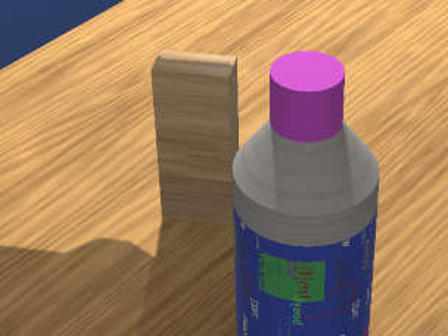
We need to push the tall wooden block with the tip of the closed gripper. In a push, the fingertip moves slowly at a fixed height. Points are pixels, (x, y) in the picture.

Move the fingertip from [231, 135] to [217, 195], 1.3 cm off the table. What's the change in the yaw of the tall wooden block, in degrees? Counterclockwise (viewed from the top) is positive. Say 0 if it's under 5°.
-34
